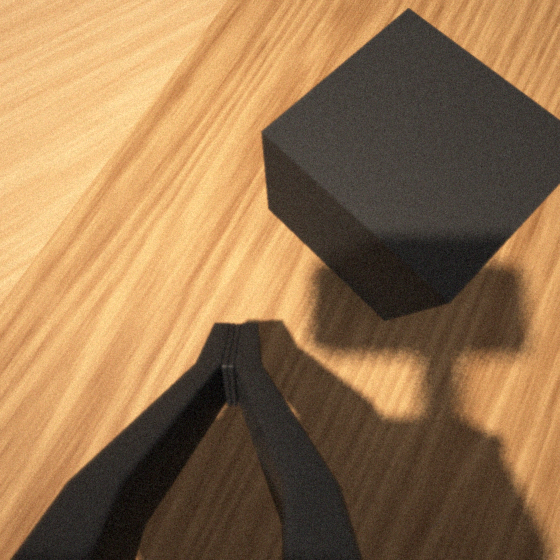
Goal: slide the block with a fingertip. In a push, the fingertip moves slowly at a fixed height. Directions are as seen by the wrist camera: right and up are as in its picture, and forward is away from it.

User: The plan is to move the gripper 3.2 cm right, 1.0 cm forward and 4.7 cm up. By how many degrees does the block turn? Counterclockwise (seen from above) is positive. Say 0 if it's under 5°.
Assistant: -18

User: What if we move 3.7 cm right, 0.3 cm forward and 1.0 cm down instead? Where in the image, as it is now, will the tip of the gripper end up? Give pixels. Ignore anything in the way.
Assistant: [355, 371]

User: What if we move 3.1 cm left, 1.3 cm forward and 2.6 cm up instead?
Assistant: [153, 261]
